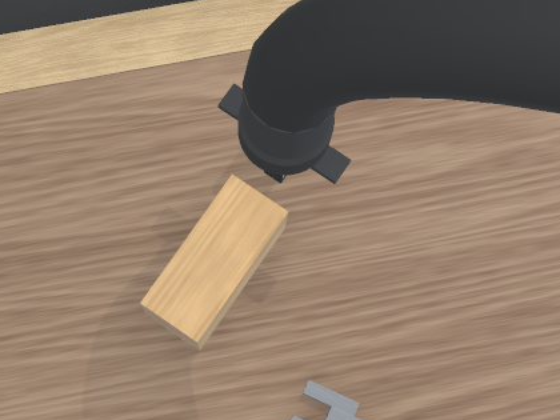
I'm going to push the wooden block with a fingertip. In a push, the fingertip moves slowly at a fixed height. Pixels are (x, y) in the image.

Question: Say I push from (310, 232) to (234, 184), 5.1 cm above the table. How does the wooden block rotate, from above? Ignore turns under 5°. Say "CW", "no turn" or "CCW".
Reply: CCW
